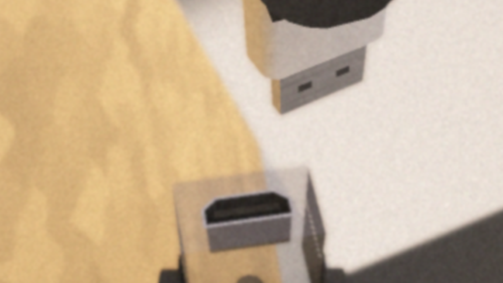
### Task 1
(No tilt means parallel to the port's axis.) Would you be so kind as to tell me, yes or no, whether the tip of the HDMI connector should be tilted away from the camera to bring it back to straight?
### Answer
No

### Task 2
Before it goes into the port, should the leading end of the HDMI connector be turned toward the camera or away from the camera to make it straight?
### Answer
toward

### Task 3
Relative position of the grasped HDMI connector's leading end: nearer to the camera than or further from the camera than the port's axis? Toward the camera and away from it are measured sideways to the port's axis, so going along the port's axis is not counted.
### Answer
Further

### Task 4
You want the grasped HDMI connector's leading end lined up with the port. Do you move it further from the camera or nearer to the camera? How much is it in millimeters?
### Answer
4.3 mm nearer

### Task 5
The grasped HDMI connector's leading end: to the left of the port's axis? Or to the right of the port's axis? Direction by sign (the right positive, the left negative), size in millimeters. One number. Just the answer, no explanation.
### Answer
10.2

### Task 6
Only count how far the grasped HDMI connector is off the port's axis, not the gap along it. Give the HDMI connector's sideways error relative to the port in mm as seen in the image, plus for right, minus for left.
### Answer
+10.2 mm

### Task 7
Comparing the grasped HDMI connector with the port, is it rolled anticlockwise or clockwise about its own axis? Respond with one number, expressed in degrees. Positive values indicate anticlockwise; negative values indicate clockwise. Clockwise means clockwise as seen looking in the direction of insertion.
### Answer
18.9
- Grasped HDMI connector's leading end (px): x=314, y=89
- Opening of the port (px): x=247, y=207
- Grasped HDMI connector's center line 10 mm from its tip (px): x=316, y=39
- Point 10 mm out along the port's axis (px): x=245, y=170
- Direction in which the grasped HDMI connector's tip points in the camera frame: [0.06, 0.49, 0.87]
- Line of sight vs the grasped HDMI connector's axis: 43.4°
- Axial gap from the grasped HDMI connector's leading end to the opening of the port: 23.9 mm
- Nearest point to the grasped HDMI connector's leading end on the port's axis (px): x=243, y=108
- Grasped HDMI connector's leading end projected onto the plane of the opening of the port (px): x=307, y=188
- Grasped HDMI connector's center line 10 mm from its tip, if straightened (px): x=318, y=37
